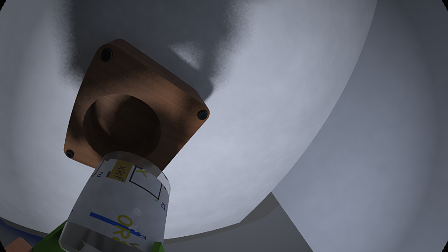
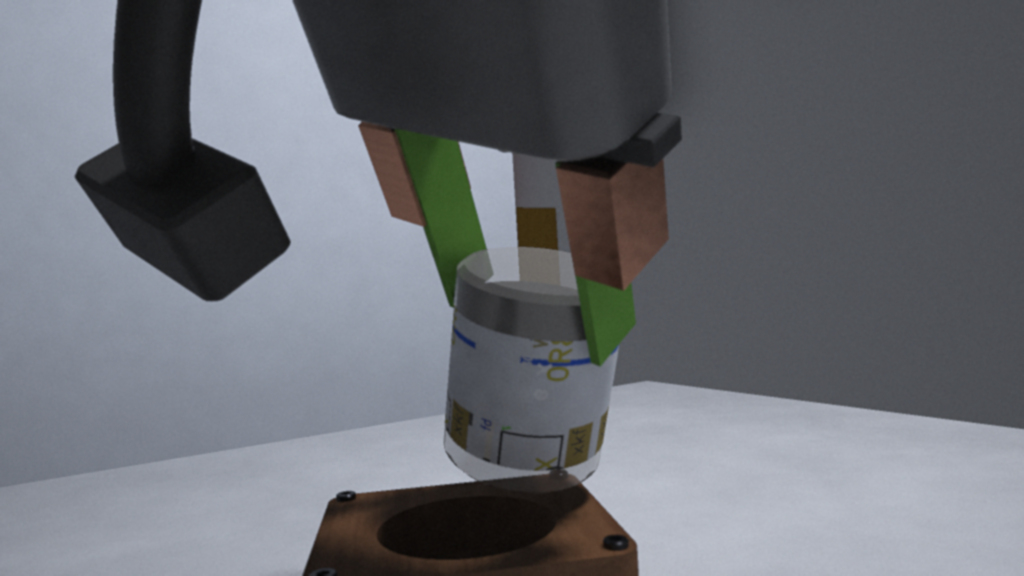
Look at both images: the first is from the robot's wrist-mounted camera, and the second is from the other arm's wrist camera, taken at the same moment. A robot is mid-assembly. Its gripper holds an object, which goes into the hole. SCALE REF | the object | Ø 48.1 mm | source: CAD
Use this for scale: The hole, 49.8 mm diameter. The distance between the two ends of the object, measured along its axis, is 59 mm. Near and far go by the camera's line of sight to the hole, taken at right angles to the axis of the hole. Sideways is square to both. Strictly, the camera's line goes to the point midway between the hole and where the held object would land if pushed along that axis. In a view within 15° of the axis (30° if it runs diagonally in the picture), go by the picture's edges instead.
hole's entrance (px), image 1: [121, 133]
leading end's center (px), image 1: [134, 179]
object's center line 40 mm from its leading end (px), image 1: [114, 237]
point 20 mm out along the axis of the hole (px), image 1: [118, 158]
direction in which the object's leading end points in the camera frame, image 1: [-0.10, -0.48, 0.87]
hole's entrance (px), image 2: [467, 523]
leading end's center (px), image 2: [521, 450]
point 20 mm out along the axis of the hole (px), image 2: [463, 452]
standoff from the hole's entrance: 14.6 mm
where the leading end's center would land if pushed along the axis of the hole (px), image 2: [524, 498]
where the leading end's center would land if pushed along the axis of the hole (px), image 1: [134, 162]
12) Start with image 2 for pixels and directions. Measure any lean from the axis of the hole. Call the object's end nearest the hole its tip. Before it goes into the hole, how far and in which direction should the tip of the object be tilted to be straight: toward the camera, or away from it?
19° toward the camera
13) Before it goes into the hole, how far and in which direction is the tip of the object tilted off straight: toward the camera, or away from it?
19° away from the camera
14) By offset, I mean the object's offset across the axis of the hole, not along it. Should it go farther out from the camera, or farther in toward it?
Farther in toward the camera, 19.6 mm.
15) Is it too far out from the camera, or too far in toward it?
Too far out from the camera, 19.6 mm.
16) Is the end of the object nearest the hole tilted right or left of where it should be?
left
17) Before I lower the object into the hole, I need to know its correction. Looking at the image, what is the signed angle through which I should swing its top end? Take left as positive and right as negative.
8°
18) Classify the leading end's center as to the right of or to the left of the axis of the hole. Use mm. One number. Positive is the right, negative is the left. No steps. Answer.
17.0
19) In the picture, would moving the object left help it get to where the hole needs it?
Yes
